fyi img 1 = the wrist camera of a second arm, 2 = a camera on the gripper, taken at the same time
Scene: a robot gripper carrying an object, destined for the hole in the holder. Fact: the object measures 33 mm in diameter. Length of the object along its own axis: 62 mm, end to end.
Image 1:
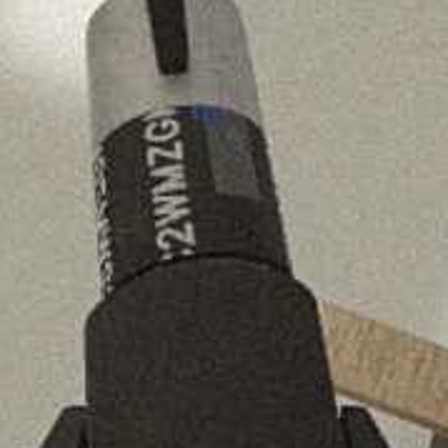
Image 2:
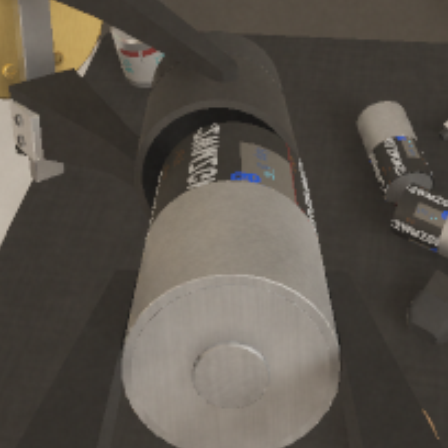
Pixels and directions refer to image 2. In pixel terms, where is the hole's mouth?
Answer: [217, 178]

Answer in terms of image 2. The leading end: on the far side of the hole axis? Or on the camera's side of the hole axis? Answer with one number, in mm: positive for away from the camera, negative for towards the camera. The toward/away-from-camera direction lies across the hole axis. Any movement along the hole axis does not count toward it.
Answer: 0.4

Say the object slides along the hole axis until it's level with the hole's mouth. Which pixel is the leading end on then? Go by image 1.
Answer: [203, 333]

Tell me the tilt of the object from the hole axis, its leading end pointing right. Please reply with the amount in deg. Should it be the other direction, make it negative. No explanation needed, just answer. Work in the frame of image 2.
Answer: 2

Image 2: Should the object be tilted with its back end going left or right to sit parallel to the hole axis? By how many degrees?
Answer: 2 degrees right

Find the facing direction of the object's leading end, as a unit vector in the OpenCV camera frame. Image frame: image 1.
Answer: [0.13, 0.83, -0.54]

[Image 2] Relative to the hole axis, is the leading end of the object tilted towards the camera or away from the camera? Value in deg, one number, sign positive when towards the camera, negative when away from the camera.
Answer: -1

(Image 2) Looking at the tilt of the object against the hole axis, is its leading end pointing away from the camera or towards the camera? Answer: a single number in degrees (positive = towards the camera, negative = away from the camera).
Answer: -1

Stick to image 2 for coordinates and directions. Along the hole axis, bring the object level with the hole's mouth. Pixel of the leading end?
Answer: [232, 179]

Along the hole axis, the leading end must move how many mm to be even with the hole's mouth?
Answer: 5.8 mm

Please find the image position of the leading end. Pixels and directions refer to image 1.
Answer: [200, 302]

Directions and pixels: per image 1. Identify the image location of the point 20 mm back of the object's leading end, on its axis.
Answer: [187, 203]

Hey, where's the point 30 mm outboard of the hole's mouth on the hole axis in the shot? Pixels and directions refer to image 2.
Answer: [219, 247]

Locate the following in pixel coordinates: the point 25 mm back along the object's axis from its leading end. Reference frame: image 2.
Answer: [232, 248]

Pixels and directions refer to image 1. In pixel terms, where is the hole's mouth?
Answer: [202, 324]

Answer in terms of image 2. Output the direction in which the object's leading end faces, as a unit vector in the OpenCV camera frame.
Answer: [-0.01, -0.31, 0.95]

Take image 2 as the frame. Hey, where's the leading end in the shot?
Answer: [232, 190]

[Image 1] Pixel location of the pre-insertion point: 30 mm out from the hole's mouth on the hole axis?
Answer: [185, 176]

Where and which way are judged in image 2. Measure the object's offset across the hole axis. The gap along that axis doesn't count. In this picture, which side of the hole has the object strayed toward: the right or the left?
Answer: It has strayed toward the right.

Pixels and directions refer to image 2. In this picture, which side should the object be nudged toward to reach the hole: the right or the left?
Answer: It should be nudged toward the left.

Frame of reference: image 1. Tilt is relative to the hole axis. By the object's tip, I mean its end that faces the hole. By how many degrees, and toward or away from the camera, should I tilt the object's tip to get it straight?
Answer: 2 degrees, toward the camera.

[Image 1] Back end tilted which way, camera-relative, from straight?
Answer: Toward the camera.
